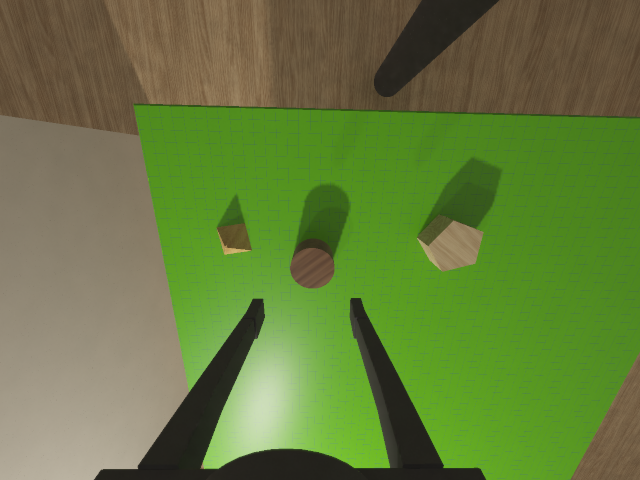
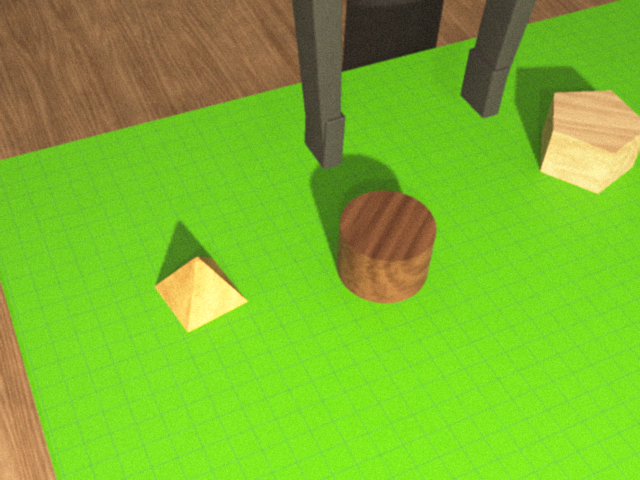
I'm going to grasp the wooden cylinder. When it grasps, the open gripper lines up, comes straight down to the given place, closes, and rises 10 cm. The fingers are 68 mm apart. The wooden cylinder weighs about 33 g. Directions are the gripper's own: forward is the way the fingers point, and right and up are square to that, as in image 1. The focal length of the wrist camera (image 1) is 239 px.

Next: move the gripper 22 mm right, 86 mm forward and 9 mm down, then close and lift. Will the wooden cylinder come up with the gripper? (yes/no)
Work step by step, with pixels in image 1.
Open fingertips: (300, 271) and (359, 271)
Their height above the table: 11 mm
Way in: a finger hits the wooden cylinder at (291, 274).
Answer: no
